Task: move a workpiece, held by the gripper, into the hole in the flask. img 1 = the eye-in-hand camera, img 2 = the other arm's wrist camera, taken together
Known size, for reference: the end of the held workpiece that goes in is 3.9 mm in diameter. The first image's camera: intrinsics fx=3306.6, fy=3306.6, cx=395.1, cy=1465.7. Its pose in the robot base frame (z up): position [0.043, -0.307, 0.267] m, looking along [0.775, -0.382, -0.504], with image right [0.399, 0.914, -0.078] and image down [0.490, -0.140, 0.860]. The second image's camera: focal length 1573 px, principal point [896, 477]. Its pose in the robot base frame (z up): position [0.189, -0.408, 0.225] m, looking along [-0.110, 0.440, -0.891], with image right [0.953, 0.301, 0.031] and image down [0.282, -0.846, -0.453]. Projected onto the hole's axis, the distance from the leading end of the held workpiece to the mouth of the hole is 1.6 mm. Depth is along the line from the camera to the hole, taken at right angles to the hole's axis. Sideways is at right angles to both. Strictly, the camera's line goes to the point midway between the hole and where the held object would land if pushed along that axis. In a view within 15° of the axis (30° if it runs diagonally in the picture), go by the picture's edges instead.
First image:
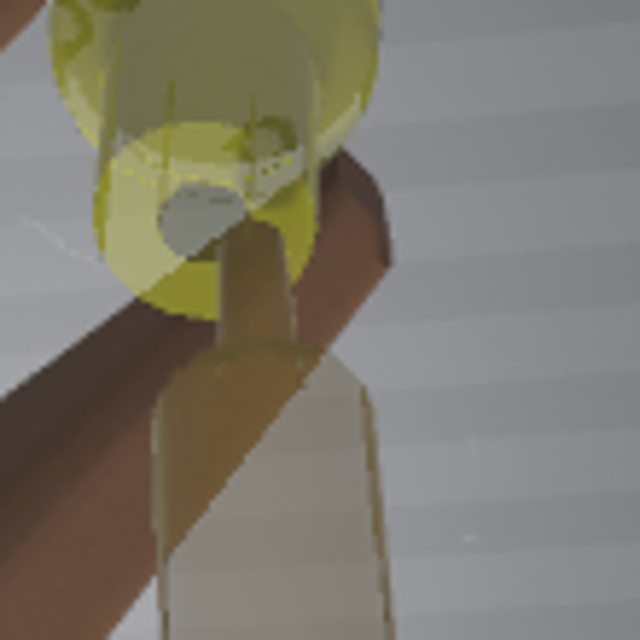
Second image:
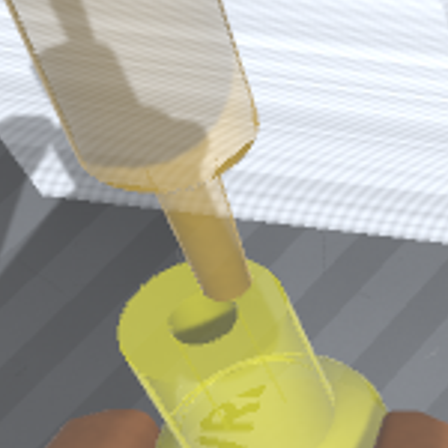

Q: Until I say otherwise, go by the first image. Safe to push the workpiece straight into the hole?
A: No. Tilt the workpiece's tail end 4° left, pivoting on its leading end. Move the workpiece 2.3 mm left. Then push it straight in.
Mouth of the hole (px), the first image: [204, 222]
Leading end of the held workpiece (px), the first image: [252, 247]
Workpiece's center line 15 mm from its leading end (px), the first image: [266, 458]
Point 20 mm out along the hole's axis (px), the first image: [189, 493]
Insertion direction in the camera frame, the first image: [0.00, -0.82, 0.58]
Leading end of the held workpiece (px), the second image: [226, 282]
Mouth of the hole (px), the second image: [203, 318]
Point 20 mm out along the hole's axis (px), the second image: [74, 84]
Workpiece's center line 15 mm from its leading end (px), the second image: [157, 105]
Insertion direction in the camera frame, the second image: [-0.02, 0.55, 0.83]
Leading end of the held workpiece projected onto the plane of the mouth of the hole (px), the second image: [234, 299]
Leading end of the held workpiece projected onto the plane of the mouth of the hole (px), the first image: [253, 227]
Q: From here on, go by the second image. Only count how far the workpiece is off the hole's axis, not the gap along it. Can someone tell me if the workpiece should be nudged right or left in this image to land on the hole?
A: It should be nudged left.
